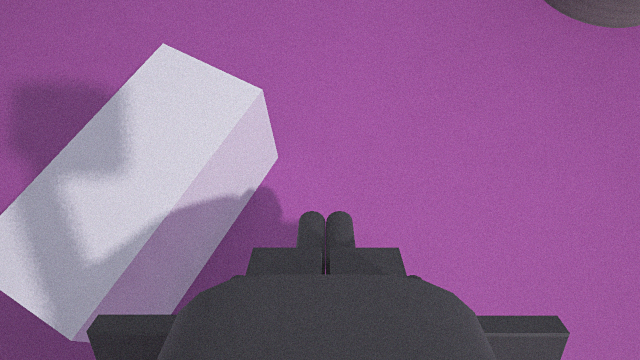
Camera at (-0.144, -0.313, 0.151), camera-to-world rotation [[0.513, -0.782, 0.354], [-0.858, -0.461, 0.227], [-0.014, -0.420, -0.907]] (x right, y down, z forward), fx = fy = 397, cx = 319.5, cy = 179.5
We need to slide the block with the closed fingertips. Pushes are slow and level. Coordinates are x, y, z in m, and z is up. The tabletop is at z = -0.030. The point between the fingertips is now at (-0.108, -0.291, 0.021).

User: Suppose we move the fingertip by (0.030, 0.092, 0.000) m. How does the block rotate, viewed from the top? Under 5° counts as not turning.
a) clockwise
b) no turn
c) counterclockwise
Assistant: c

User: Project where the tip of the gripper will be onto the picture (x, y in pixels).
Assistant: (173, 64)
